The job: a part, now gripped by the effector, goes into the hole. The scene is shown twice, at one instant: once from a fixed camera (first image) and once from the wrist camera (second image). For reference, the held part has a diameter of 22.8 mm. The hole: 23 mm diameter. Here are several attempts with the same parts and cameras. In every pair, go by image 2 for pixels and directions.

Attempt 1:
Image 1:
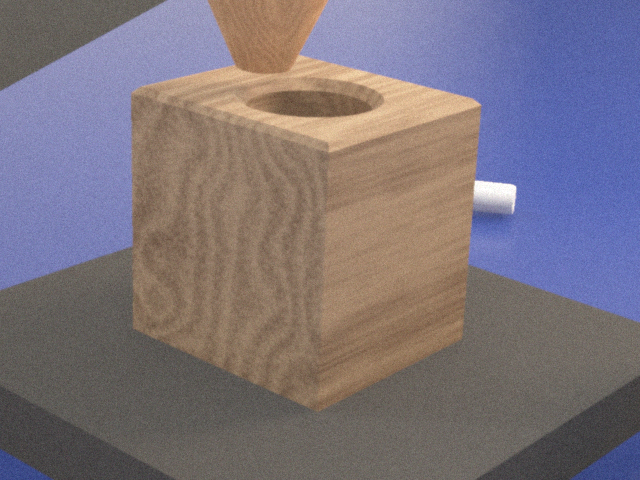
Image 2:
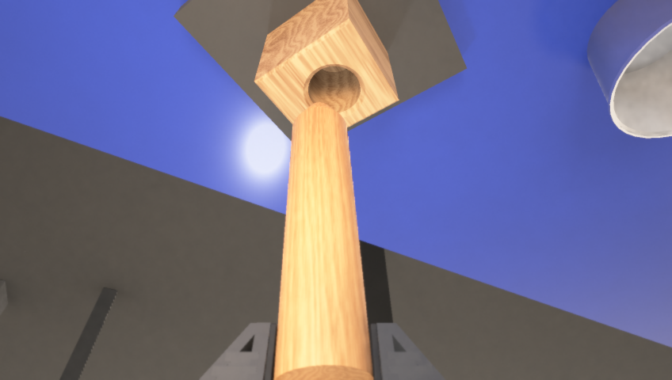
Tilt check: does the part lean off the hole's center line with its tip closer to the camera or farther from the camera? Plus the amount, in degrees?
0.7° farther

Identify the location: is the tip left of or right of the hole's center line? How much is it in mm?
6 mm left

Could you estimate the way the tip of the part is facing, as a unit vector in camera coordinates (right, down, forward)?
[-0.04, -0.71, 0.70]

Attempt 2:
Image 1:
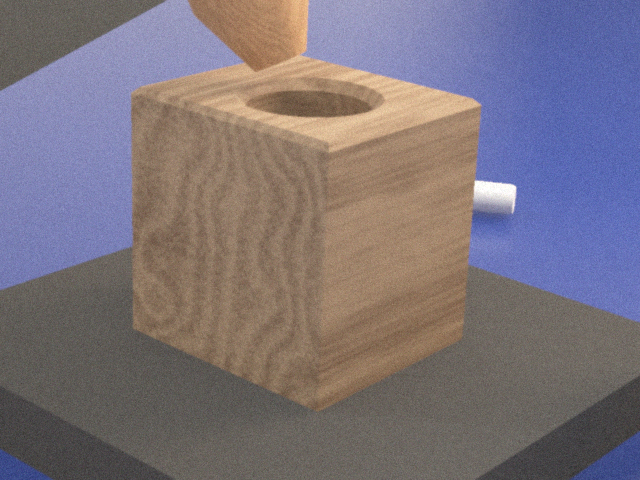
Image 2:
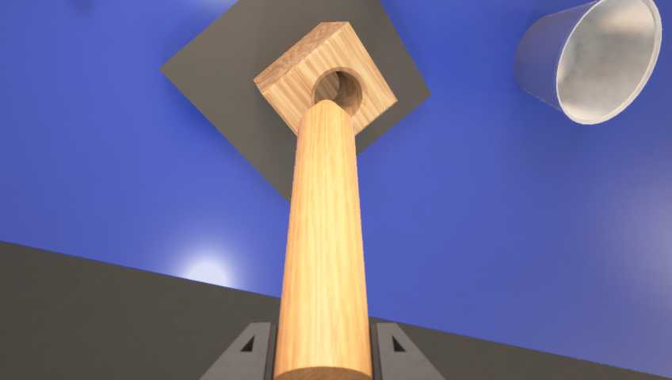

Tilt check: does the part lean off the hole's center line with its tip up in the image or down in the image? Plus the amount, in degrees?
21.6° up

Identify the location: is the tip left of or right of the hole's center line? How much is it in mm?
8 mm left

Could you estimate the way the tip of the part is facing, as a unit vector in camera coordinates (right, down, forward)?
[-0.01, -0.72, 0.70]

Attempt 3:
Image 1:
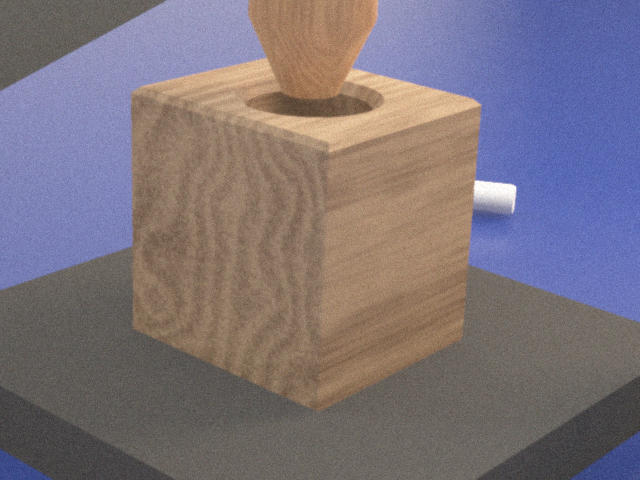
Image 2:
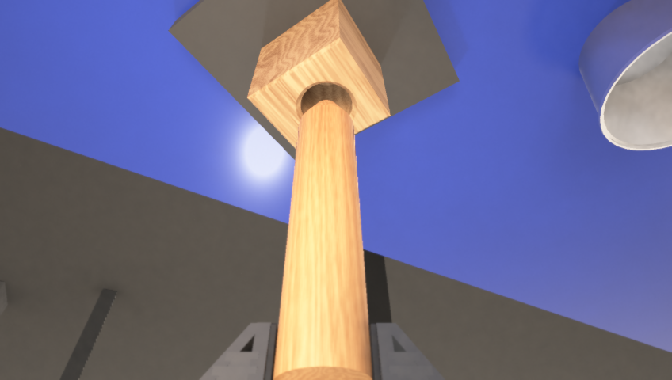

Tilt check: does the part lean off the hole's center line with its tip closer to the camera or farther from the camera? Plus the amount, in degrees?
0.0°

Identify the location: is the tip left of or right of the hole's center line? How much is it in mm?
0 mm

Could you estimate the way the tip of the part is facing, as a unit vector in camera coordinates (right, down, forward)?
[-0.01, -0.72, 0.70]
